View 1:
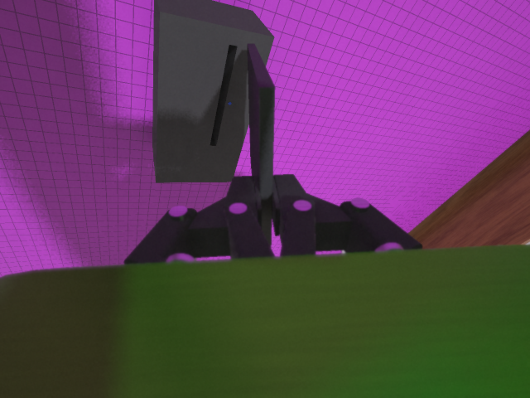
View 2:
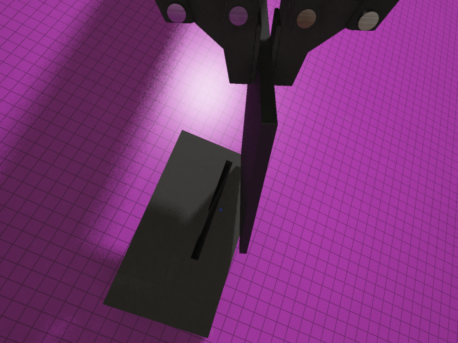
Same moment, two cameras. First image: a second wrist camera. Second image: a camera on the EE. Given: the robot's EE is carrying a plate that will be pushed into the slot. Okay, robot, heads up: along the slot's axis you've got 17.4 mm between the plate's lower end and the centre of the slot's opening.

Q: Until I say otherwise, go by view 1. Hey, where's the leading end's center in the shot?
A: (252, 108)

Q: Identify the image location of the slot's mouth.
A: (221, 102)

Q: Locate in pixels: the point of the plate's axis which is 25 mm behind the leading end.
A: (254, 122)

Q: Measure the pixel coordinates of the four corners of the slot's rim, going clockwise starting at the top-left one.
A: (229, 44), (237, 46), (216, 145), (209, 145)

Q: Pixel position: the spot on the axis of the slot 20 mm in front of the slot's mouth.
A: (228, 120)

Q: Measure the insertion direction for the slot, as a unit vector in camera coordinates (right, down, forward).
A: [-0.28, -0.75, 0.60]

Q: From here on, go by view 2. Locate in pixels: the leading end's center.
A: (243, 197)

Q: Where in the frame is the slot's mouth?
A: (213, 206)

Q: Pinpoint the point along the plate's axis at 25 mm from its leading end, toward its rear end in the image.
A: (246, 174)

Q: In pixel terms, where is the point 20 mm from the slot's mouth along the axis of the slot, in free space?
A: (219, 200)

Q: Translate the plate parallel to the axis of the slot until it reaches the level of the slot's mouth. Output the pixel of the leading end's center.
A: (235, 203)

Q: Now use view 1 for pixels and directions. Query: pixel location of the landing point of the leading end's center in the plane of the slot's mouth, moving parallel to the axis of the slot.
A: (244, 93)

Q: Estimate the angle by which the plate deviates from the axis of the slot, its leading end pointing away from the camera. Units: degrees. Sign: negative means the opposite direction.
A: +19.5

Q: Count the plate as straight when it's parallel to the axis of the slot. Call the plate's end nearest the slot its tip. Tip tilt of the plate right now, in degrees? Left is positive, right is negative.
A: -6.9°

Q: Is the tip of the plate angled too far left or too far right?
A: Too far right

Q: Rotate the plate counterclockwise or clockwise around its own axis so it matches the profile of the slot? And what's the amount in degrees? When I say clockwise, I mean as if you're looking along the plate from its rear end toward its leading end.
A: 14.4 degrees clockwise

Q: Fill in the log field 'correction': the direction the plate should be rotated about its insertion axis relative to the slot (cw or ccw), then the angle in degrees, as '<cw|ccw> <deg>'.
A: cw 14.4

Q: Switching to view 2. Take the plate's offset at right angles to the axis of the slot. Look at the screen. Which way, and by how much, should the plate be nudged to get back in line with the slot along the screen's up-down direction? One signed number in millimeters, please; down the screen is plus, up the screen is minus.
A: +3.0 mm

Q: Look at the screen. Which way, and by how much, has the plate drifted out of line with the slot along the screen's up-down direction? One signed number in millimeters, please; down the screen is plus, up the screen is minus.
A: -3.0 mm
